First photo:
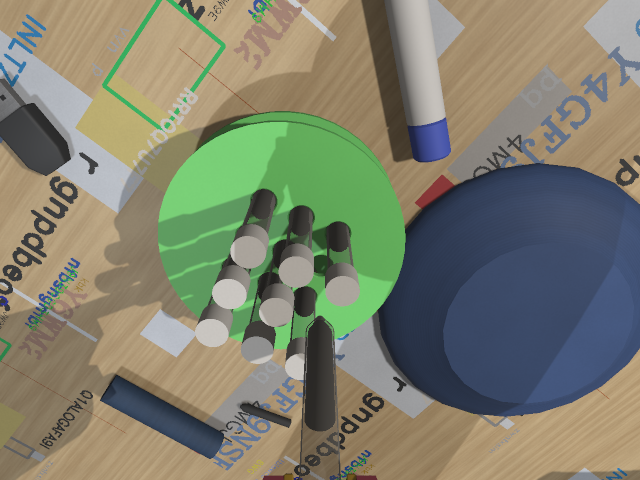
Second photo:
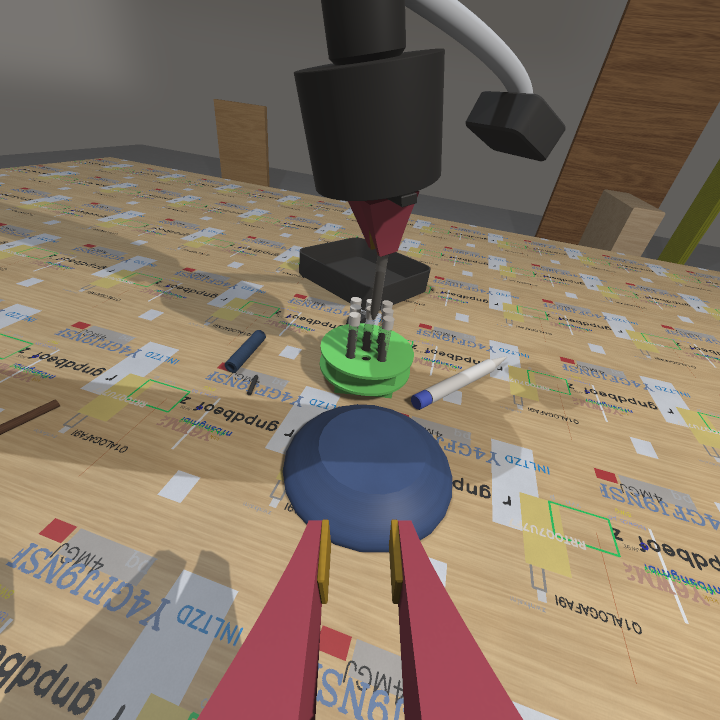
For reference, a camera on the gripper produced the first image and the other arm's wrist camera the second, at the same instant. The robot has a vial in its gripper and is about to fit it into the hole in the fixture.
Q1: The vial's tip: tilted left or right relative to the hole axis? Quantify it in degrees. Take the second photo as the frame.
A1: 0.0°

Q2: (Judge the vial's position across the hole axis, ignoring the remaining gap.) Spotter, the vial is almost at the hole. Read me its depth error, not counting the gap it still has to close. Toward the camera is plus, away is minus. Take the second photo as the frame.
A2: -1.2 mm

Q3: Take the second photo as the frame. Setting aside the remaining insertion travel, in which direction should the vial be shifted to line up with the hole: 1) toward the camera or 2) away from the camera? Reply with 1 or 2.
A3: 1
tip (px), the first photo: (320, 318)
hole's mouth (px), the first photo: (320, 266)
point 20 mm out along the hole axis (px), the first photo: (321, 292)
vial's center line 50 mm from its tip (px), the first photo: (320, 443)
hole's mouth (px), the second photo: (365, 357)
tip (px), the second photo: (373, 320)
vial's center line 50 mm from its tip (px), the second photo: (381, 264)
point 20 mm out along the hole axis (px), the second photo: (368, 339)
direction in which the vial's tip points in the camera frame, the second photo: [-0.11, 0.80, 0.59]
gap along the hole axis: 39.2 mm
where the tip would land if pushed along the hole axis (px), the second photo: (367, 356)
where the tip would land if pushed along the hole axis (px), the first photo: (320, 261)
